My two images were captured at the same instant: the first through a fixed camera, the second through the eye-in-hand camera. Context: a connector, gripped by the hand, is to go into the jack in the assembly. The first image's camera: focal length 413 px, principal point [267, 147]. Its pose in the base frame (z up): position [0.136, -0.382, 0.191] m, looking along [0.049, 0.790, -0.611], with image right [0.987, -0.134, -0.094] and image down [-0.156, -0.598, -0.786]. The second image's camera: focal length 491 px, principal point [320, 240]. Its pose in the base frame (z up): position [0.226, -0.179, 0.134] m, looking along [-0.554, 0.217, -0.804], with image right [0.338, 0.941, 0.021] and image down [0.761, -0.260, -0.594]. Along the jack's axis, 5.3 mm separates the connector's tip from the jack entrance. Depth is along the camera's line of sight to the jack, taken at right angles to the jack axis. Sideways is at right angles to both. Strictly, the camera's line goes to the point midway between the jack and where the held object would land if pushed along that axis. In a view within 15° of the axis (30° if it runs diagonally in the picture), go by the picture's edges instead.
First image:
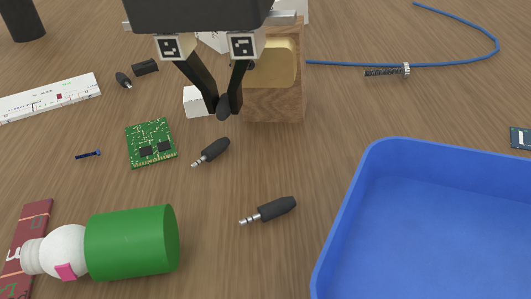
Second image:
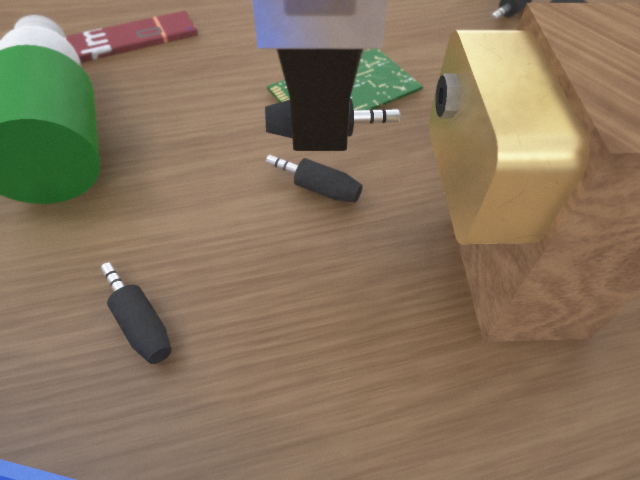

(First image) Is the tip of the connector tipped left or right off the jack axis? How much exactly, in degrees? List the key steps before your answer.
Tip at [230, 89]
30 mm back along its center line: [223, 111]
If it were straight, that would be at [219, 112]
The difference has a component of 2.4 px right
At about 1.53 px/mm, that's 2.4 / 1.53 = 1.6 mm
Its back end leans asin(1.6 / 30) = 3° that way, so its tip points left
Answer: Left, 3 degrees
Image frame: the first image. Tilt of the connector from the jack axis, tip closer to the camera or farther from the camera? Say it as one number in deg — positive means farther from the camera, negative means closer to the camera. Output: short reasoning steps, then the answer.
If it were straight, the connector would be seen about 34° from end-on
It's seen about 29° from end-on
Its back end leans 34 - 29 = 5° closer to the camera, so its tip points farther from the camera
Answer: 5
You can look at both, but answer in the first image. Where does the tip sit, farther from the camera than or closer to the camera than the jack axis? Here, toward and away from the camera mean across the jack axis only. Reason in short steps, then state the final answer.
The first image: tip at [230, 89], jack at [248, 64]
The second image: tip at [399, 116], jack at [441, 96]
Let g be the gap along the axis, d the offset away from the first image's camera, and s the offset to the right in the first image
s ≈ -3.8 mm
In the first image it looks 21.6 mm out along the axis: 0.5 g + 0.87 d + 0.01 s = 21.6
In the second image it looks 11.0 mm out along the axis: 0.96 g + 0.25 d - 0.11 s = 11.0
Solving: g = 5.3 mm, d = 21.8 mm
Answer: Farther
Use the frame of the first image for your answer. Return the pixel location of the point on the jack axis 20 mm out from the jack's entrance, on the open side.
[242, 78]
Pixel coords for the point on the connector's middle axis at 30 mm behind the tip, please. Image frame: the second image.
[292, 118]
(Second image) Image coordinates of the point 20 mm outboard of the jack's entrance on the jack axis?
[355, 96]
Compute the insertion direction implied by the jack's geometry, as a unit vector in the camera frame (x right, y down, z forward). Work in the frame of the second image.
[1.00, -0.02, 0.04]
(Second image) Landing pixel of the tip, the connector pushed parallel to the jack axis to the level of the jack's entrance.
[418, 115]
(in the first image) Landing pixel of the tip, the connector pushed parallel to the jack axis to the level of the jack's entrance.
[232, 86]
